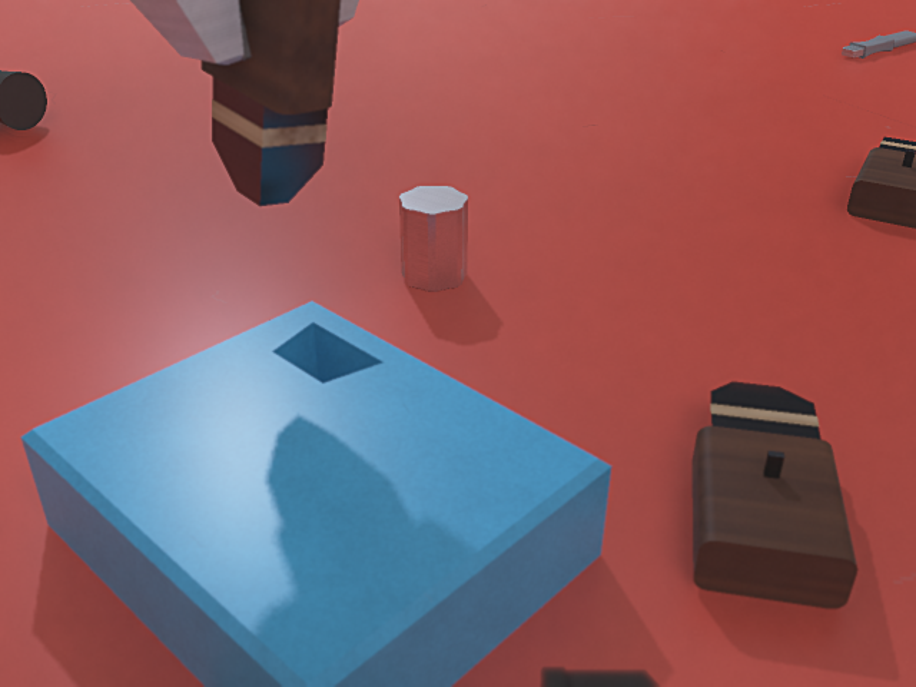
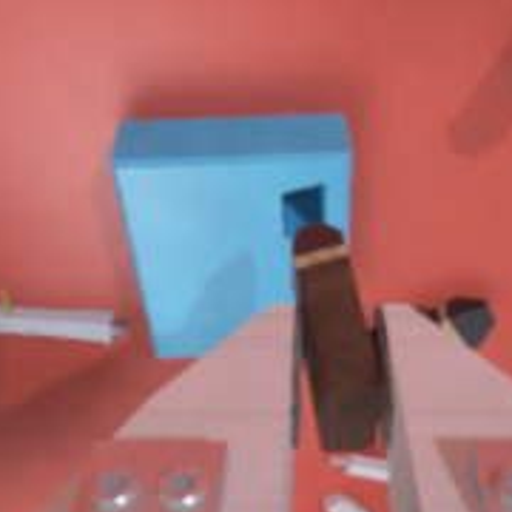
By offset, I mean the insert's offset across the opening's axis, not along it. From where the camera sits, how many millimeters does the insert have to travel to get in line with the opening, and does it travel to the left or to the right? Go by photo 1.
7.7 mm, to the right
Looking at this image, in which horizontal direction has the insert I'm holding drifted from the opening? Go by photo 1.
To the left.
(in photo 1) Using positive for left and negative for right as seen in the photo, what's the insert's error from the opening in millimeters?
+7.7 mm
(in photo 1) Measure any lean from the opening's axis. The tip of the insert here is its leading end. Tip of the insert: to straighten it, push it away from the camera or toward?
Toward
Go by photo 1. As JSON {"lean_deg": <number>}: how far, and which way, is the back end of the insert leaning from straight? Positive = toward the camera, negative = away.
{"lean_deg": 2.6}
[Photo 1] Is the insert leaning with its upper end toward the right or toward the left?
Its upper end is leaning toward the right.
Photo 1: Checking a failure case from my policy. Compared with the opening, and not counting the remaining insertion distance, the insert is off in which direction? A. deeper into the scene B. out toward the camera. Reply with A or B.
A
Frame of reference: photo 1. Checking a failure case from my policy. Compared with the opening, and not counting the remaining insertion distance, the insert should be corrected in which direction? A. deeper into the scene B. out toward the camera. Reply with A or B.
B
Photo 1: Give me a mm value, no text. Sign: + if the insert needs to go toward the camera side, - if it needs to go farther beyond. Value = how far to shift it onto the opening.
10.8
